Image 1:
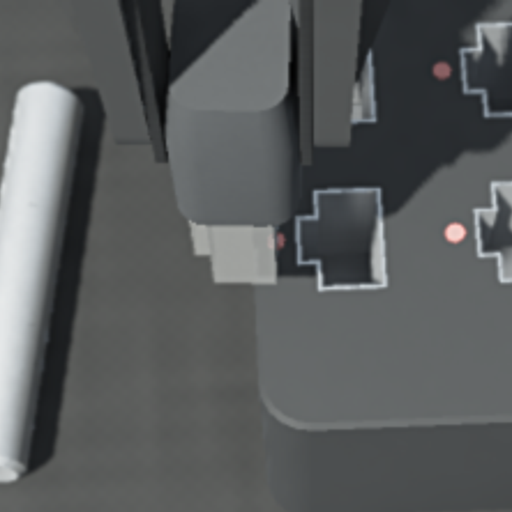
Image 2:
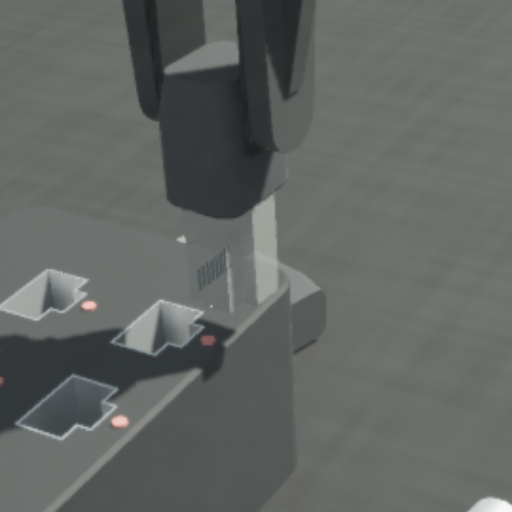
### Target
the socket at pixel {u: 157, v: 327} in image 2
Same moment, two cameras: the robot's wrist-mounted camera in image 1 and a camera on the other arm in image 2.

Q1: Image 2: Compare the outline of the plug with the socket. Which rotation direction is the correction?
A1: Counterclockwise
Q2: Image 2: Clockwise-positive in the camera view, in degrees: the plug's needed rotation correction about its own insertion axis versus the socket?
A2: -4°
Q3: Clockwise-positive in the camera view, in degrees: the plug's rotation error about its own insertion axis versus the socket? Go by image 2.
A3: 4°
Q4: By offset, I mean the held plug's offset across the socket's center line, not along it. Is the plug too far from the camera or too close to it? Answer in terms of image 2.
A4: Too close to the camera, by 4 mm.
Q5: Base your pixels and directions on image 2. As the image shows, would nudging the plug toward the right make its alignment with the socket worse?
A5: Yes
